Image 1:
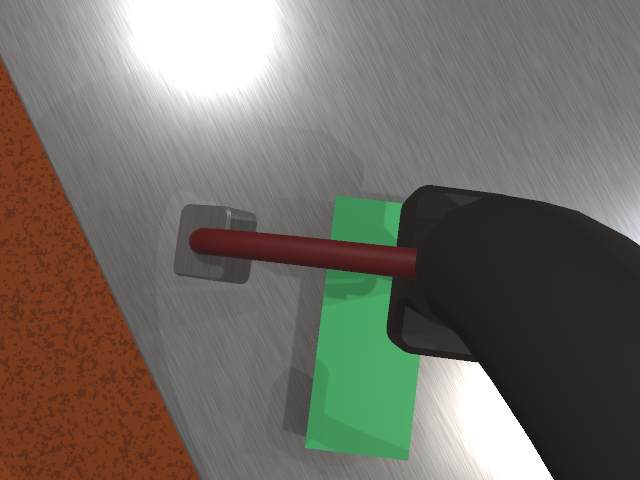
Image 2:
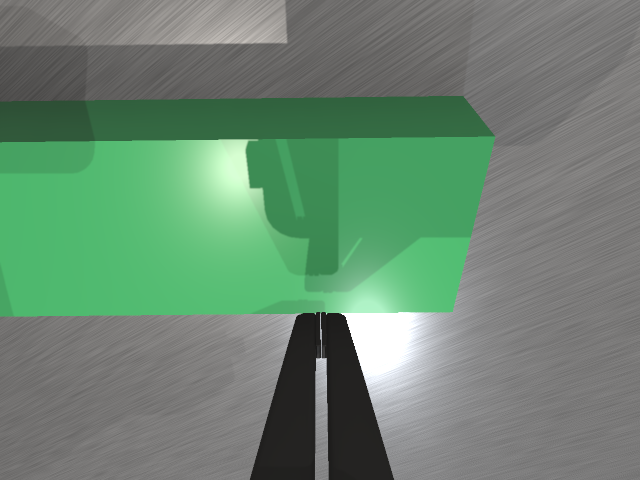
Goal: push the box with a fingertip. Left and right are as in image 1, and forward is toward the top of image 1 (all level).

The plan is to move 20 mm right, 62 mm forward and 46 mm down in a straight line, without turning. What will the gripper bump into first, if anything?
The box
